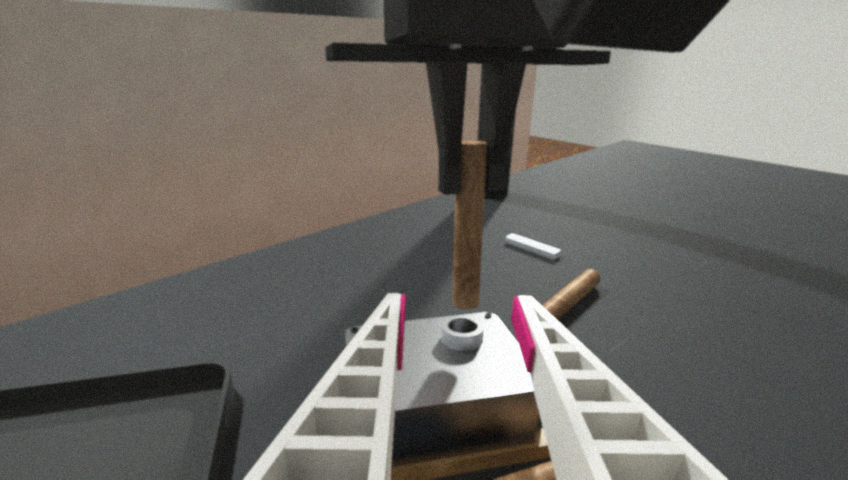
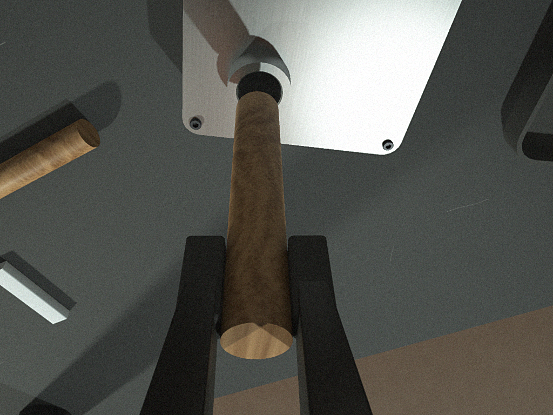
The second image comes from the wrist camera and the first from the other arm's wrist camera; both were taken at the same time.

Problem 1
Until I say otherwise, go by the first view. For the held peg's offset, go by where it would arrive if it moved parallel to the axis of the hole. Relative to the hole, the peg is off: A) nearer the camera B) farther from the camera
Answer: A
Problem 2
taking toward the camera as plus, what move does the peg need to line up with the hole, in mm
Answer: -0.8 mm
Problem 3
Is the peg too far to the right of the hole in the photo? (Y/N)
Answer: Y
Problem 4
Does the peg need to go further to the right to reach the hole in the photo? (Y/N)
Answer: N
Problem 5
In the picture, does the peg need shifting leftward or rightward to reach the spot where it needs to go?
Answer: It needs shifting leftward.
